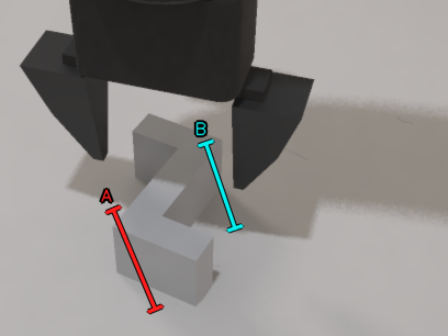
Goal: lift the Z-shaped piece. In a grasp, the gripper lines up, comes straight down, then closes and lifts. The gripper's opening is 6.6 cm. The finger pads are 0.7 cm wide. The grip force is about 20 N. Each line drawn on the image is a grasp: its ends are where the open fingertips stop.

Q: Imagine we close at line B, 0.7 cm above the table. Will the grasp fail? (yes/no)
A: yes
